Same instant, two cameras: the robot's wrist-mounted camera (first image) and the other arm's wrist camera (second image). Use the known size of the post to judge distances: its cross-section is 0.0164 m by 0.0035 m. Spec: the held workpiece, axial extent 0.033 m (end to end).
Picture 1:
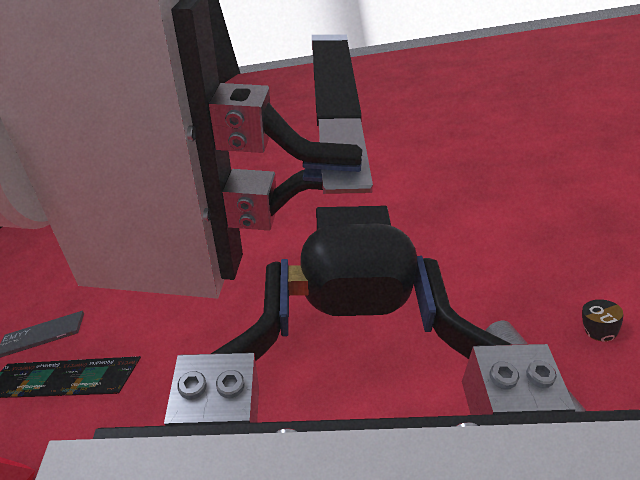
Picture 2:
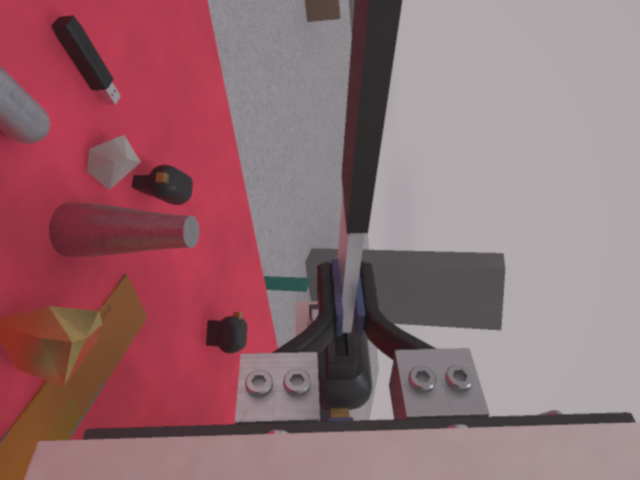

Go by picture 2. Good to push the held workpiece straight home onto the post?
Yes. It's lined up and straight, so slide it straight on.

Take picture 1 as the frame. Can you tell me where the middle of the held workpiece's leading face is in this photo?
(351, 216)

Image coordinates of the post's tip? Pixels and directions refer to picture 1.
(348, 191)

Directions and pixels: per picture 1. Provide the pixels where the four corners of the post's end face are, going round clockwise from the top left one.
(325, 189), (370, 188), (370, 192), (325, 193)

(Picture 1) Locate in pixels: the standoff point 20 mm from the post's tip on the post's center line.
(353, 231)

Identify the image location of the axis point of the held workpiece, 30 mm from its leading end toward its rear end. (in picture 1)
(360, 289)

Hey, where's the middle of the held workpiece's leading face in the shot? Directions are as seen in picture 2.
(340, 330)

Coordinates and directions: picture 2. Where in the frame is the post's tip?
(342, 308)

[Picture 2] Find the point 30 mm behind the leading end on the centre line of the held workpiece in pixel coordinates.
(336, 371)

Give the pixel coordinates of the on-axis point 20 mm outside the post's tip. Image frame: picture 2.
(339, 340)

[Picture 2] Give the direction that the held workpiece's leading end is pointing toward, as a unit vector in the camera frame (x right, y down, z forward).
[0.02, -0.64, -0.77]

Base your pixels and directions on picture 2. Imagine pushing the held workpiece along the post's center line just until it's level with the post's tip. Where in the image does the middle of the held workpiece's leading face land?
(342, 308)

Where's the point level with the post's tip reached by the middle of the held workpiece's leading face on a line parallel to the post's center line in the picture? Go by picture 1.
(348, 191)
